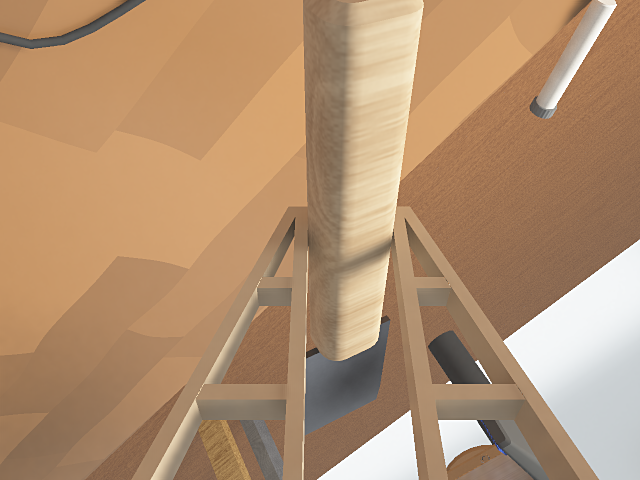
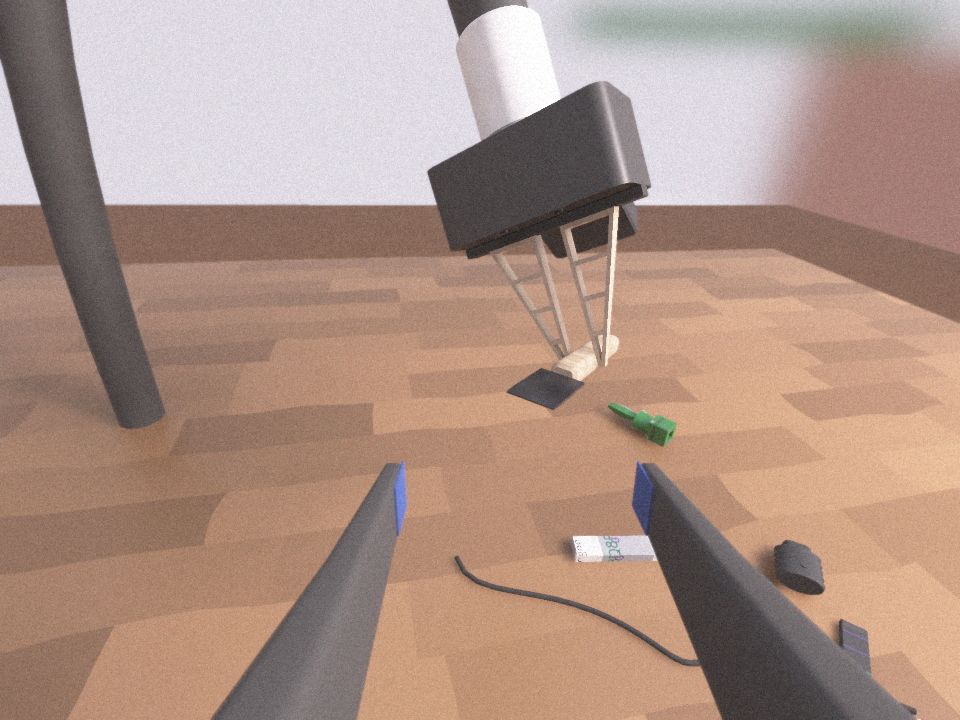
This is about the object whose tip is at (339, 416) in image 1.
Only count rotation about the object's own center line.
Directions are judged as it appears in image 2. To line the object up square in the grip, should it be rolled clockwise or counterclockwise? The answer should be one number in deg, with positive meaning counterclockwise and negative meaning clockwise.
28

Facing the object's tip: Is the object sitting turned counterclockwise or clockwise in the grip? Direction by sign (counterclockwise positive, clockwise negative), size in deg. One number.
-28

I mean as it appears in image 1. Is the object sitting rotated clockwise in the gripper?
No
